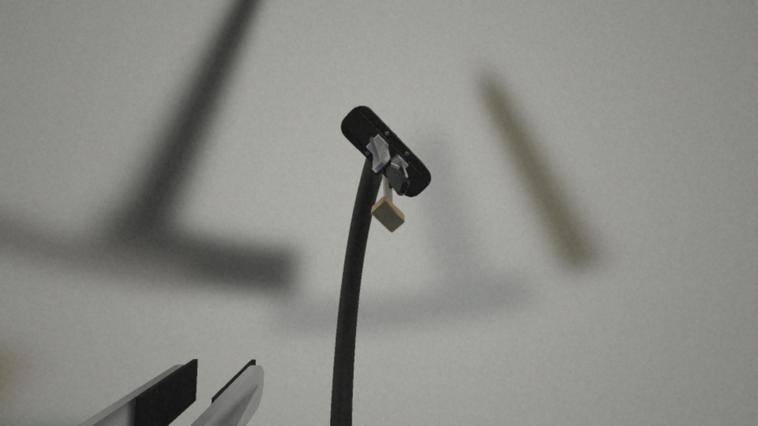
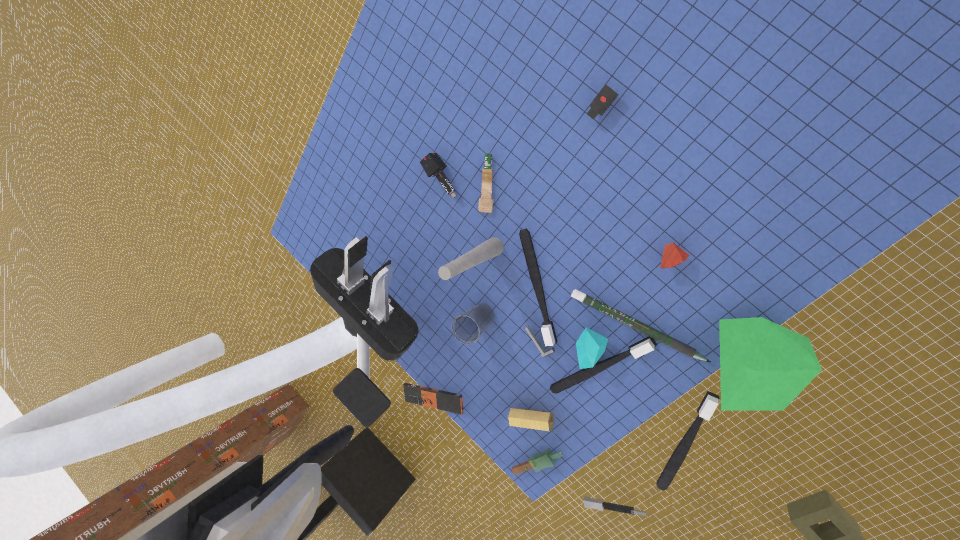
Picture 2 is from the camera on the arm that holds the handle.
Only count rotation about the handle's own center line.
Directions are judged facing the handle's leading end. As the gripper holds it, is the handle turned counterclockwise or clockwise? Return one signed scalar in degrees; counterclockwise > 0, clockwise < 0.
+24
